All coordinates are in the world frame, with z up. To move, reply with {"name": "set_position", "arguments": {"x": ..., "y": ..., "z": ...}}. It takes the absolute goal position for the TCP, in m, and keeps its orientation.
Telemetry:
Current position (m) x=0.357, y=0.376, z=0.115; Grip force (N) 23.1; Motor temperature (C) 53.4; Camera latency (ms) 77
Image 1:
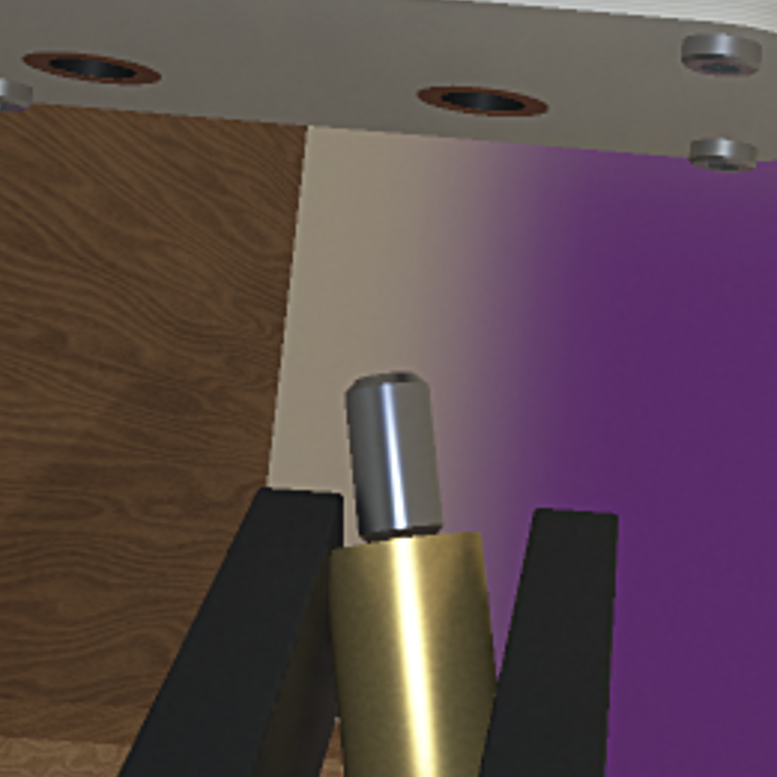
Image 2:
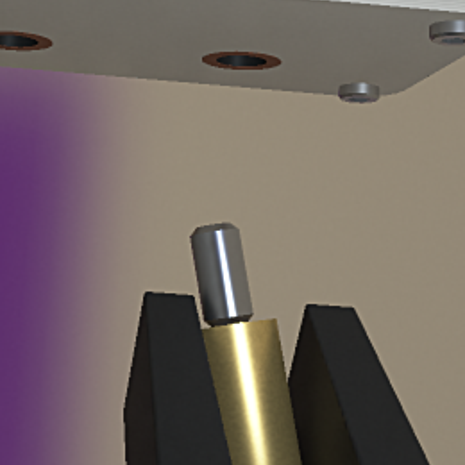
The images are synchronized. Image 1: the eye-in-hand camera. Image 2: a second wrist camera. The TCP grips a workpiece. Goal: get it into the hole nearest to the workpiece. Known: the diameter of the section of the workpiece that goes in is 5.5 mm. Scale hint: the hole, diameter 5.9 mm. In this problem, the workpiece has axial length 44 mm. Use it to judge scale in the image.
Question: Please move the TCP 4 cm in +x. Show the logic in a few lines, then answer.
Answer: Now at x=0.357, y=0.376, z=0.115
Move by x=0.040, y=0.000, z=0.000
x: 0.357 + 0.040 = 0.397
y: 0.376 + 0.000 = 0.376
z: 0.115 + 0.000 = 0.115
=> {"name": "set_position", "arguments": {"x": 0.397, "y": 0.376, "z": 0.115}}
